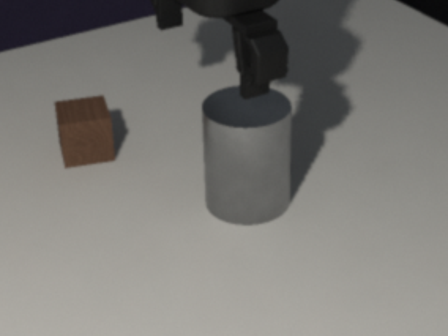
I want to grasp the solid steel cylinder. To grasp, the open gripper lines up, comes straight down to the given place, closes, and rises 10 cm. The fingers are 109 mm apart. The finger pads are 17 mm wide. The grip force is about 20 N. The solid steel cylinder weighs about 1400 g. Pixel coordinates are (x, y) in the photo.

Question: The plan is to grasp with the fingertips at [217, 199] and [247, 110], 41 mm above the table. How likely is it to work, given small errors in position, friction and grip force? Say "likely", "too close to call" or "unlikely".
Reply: likely
